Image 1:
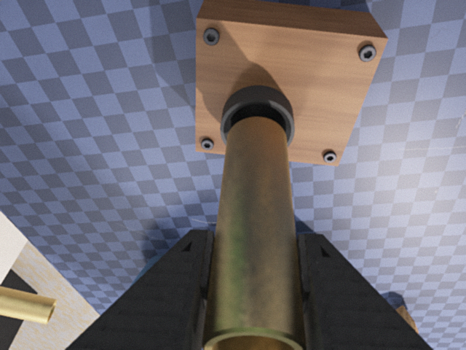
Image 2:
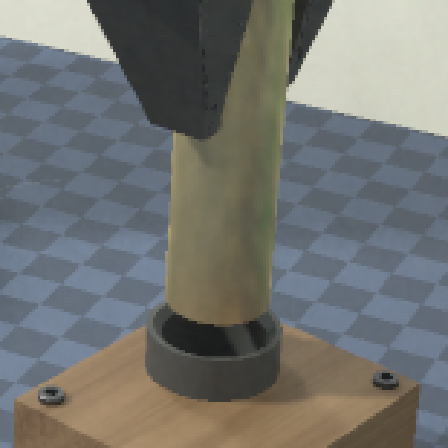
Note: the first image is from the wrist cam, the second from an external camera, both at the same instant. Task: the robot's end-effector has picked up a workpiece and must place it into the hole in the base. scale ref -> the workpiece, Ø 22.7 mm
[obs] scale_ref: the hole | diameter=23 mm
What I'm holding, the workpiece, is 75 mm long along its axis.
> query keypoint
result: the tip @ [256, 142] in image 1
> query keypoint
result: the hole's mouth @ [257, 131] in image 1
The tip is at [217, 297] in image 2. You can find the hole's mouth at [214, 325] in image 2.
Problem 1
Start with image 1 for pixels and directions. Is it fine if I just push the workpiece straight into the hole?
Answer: Yes. It's lined up and straight, so guide it straight in.
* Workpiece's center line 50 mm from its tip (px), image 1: [255, 253]
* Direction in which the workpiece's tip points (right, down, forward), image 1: [0.06, -0.67, 0.74]
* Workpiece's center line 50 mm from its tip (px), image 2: [231, 88]
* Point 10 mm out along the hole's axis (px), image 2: [217, 285]
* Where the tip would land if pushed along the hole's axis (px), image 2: [215, 325]
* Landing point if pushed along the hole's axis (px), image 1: [256, 131]
